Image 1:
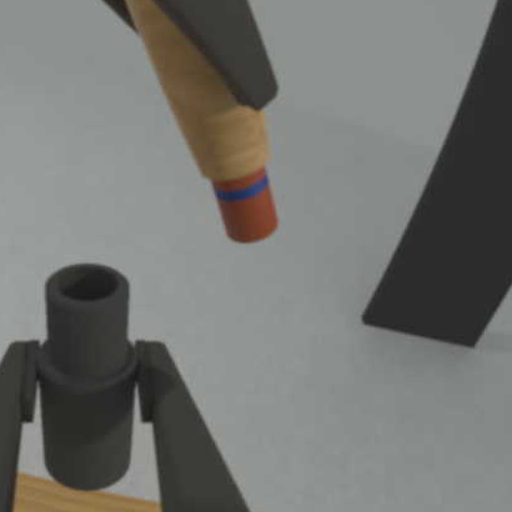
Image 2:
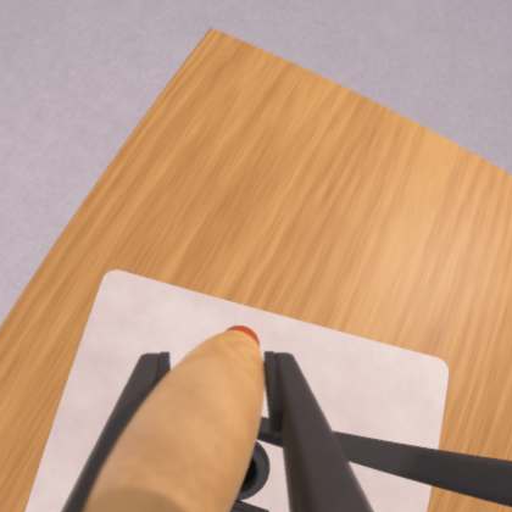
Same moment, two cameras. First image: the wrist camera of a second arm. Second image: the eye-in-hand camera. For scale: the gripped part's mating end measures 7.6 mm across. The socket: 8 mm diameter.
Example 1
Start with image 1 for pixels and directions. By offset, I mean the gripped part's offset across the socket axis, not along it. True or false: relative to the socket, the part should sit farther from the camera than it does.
False
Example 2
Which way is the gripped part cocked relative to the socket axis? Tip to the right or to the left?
right
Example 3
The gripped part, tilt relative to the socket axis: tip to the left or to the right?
right
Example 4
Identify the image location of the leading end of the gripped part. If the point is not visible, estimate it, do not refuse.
(252, 228)
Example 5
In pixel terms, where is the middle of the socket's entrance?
(87, 283)
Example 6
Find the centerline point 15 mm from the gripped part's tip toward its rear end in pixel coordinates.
(225, 131)
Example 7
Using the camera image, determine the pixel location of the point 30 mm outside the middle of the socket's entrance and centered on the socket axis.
(87, 47)
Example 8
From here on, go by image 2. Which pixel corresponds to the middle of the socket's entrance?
(237, 472)
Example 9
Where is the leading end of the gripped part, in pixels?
(239, 344)
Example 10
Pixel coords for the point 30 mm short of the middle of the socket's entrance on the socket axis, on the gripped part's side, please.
(241, 492)
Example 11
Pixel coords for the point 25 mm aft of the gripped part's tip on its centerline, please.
(221, 380)
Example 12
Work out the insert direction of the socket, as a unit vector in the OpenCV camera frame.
[0.03, 0.26, 0.96]
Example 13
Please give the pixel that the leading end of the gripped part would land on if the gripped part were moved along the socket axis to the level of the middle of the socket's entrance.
(239, 347)
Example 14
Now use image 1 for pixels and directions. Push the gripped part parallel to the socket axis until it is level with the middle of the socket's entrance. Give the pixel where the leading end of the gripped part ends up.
(249, 253)
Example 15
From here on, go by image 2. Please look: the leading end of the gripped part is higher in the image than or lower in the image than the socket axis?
higher
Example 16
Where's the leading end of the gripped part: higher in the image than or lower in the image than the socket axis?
higher
